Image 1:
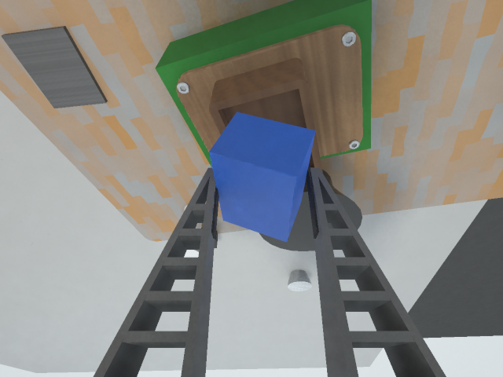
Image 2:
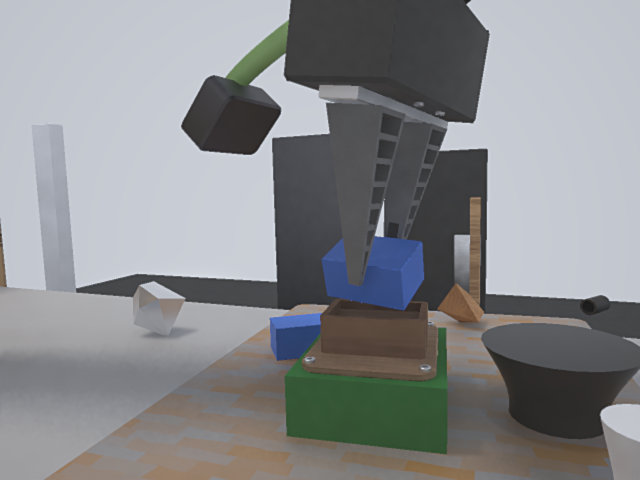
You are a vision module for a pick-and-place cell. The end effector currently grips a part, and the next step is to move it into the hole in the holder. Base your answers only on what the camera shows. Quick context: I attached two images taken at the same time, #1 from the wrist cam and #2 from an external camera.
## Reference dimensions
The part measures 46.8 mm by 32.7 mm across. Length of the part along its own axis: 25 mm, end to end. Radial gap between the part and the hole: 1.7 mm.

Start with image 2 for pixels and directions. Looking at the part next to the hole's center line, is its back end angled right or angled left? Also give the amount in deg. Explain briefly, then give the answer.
Leading end at (375, 287)
20 mm back along its center line: (372, 257)
If it were straight, that would be at (375, 253)
The difference has a component of 2.8 px left
At about 1.77 px/mm, that's 2.8 / 1.77 = 1.6 mm
Its back end leans asin(1.6 / 20) = 5° that way, so its leading end points right
Answer: left, 5°
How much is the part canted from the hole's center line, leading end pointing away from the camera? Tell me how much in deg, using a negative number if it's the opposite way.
21
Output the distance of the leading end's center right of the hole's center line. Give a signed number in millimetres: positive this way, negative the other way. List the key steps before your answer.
Leading end at (375, 287), hole at (376, 308)
Gap along the axis ≈ 12.6 mm
Pushed straight in, it lands at (376, 308)
Its miss has a component of 0.1 px right
Scale that way ≈ 1.72 px/mm
Offset = 0.1 / 1.72 = 0.1 mm
Answer: 0.1
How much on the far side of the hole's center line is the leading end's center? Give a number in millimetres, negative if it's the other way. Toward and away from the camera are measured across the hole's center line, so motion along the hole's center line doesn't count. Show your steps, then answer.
Image 2: leading end at (375, 287), hole at (376, 308)
Image 1: leading end at (272, 161), hole at (271, 144)
Let g be the gap along the axis, d the offset away from image 2's camera, and s the offset to the right in image 2
s ≈ 0.0 mm
In image 2 it looks 12.2 mm out along the axis: 0.97 g + 0.25 d = 12.2
In image 1 it looks 0.3 mm across the axis (right is positive): 0.94 d + 0.35 s = 0.3
Solving: g = 12.5 mm, d = 0.3 mm
Answer: 0.3
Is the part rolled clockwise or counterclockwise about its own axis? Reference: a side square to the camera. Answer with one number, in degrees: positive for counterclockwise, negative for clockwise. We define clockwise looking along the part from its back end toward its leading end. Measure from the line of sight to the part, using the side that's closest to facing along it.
-27
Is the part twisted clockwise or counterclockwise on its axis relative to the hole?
clockwise
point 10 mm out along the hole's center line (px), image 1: (272, 157)
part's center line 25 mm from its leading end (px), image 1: (252, 203)
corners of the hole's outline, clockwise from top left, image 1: (217, 110), (298, 88), (315, 172), (251, 184)
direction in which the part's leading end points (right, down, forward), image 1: [0.37, -0.73, 0.57]
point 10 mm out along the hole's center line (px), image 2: (375, 291)
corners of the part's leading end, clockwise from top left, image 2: (352, 267), (424, 279), (404, 310), (327, 295)
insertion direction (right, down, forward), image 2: [0.03, 0.99, 0.11]
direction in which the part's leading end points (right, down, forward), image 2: [0.14, 0.88, 0.45]
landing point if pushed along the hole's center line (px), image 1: (272, 144)
